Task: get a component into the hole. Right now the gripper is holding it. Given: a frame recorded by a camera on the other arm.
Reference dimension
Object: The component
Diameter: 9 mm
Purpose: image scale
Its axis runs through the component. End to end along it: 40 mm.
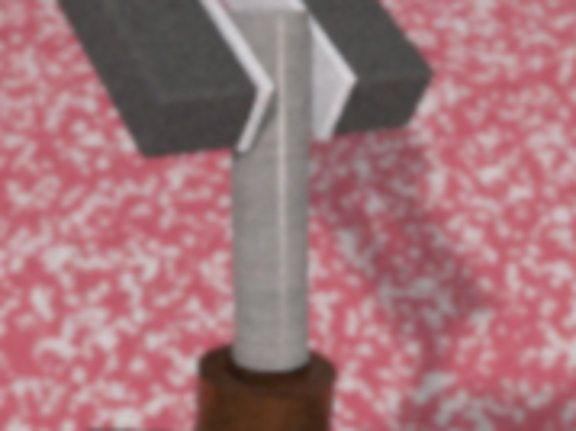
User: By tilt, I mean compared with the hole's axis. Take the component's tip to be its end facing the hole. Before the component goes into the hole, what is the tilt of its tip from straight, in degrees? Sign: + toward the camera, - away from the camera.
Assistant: +2°
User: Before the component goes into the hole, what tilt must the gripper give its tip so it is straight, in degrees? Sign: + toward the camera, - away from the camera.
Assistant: -2°
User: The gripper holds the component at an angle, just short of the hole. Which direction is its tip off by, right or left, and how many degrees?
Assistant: Right, 4 degrees
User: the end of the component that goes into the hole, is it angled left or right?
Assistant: right
